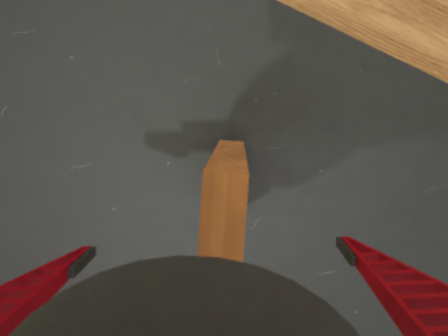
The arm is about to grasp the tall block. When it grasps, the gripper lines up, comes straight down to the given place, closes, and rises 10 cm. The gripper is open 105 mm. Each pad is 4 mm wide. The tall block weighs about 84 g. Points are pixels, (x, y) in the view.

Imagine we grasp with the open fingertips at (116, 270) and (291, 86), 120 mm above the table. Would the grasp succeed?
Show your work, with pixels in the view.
Way in: clear.
Between the pads: nothing. They close 7 mm short of it.
Answer: No
